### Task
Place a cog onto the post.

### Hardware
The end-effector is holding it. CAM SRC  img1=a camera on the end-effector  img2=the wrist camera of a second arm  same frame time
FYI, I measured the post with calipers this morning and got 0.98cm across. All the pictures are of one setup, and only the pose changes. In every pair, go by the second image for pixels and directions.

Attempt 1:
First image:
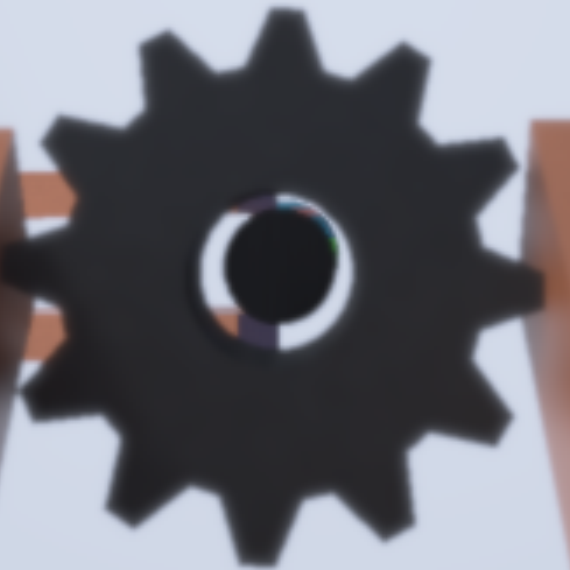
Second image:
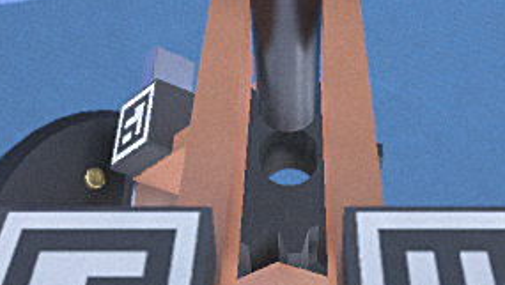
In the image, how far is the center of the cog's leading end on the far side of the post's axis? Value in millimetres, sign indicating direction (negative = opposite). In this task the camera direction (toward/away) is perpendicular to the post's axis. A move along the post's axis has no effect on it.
0.0
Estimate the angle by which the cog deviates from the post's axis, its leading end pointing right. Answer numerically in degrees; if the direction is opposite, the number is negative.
0
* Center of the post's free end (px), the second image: (287, 104)
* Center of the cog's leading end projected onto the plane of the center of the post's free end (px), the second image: (287, 104)

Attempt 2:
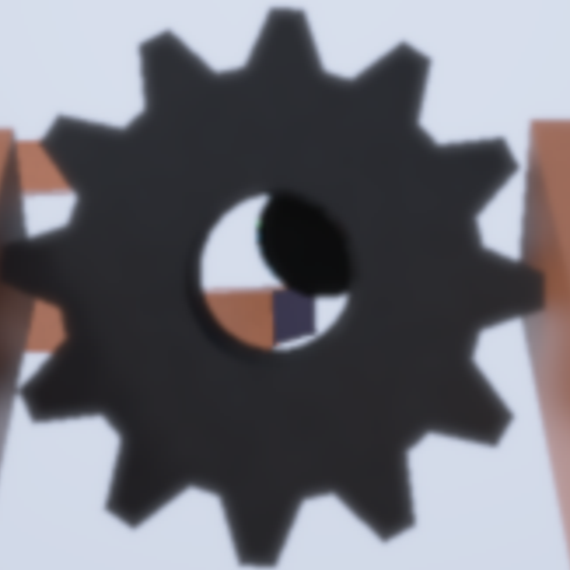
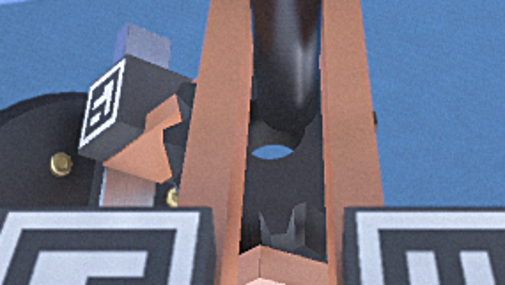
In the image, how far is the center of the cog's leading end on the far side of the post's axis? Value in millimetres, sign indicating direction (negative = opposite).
-3.5
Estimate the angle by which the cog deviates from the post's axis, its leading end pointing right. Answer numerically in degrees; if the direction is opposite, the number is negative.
0
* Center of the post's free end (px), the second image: (287, 104)
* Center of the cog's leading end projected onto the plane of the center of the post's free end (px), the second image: (270, 124)
